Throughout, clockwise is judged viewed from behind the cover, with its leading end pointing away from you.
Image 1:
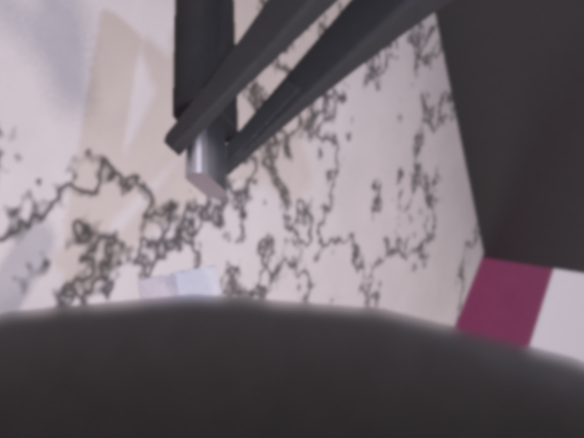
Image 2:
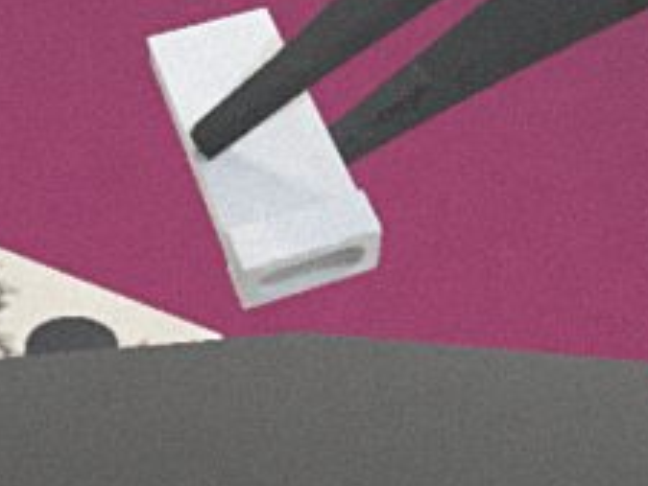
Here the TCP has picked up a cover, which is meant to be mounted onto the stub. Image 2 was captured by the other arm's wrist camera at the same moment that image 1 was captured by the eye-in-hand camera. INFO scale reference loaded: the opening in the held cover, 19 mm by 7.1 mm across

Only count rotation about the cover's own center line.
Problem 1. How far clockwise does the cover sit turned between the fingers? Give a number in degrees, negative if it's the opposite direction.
-27.0
